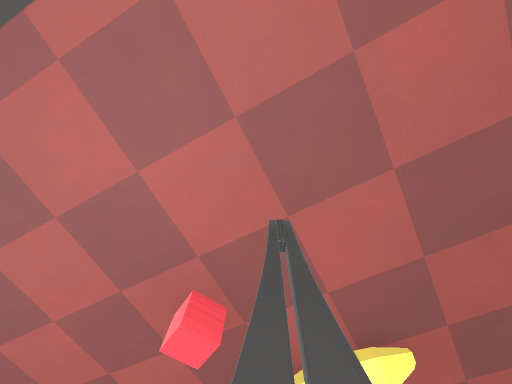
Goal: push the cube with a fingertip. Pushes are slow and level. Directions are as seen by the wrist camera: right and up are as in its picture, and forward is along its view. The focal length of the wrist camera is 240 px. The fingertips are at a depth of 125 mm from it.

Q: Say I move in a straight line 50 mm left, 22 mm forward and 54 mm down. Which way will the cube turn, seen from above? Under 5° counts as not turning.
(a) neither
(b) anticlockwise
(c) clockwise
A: b

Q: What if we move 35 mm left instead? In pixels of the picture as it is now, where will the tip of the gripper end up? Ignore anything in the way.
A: (211, 224)
